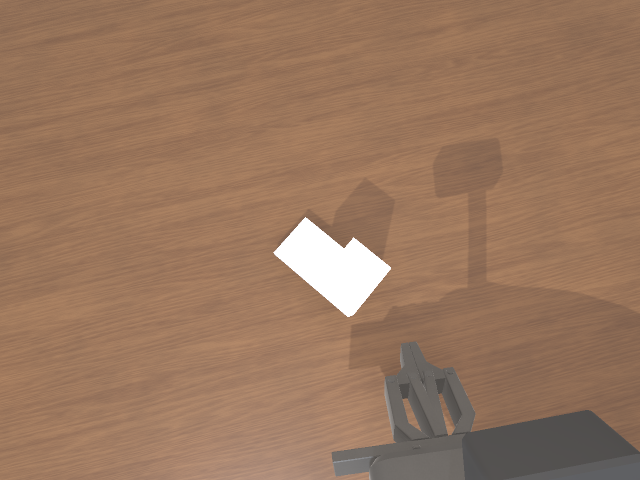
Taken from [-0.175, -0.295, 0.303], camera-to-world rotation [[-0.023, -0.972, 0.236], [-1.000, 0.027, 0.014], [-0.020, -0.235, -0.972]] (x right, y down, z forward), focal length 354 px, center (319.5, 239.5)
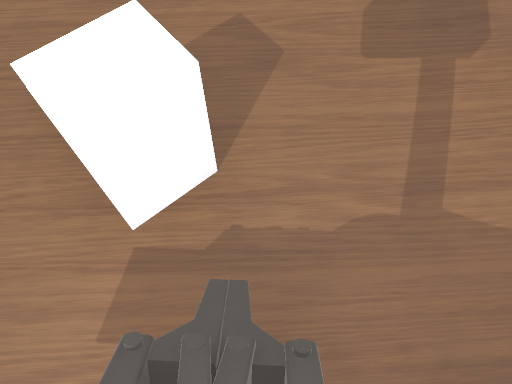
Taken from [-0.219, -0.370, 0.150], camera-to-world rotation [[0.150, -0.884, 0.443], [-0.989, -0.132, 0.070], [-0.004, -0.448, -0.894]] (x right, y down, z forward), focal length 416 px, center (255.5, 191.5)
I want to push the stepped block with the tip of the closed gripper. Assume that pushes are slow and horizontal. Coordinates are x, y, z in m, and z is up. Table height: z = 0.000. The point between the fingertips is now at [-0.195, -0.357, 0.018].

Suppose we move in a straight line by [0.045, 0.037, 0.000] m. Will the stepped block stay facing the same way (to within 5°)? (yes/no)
yes

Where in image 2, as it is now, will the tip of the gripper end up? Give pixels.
[151, 168]

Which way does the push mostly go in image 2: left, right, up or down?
up

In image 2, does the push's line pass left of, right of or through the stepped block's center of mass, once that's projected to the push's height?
Through it
